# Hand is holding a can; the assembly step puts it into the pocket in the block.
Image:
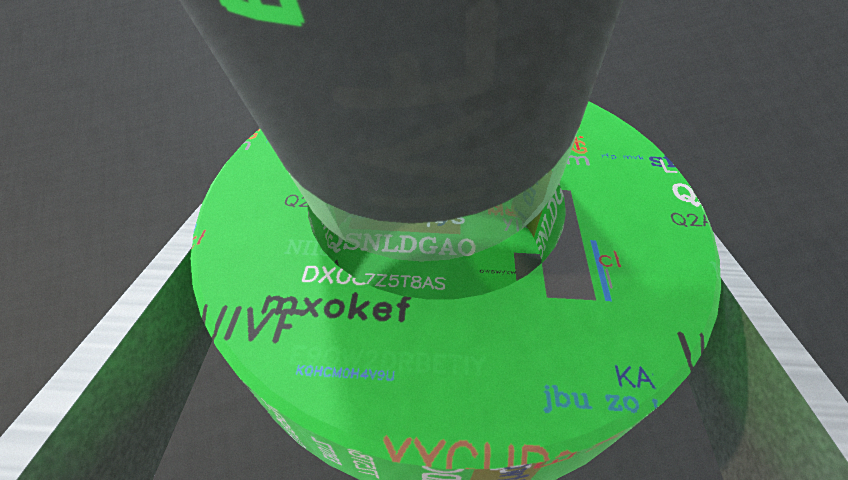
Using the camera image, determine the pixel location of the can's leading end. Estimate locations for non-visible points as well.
(429,145)
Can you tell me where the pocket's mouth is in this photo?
(436,191)
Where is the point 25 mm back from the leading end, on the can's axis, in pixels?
(414,21)
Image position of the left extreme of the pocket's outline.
(310,188)
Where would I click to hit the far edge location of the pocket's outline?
(437,118)
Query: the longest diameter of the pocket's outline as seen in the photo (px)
257 px
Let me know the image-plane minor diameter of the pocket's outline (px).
180 px
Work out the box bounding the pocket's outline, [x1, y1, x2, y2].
[308, 118, 565, 299]
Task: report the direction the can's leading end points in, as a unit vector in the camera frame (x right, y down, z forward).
[0.09, 0.45, 0.89]
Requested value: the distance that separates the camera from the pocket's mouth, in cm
8.4 cm
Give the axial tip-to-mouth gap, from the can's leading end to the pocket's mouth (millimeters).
9 mm
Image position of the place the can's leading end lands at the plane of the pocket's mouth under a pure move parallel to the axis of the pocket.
(428,182)
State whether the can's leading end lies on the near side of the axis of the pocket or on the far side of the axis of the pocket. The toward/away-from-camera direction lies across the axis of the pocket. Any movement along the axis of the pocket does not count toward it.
far side
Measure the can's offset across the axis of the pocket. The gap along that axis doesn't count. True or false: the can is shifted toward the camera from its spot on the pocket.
False
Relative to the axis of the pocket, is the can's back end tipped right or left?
left
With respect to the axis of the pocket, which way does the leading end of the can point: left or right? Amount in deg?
right, 5°
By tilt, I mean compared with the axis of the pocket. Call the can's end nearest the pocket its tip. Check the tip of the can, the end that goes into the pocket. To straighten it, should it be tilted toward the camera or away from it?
Toward the camera
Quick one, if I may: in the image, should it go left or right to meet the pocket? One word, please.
right
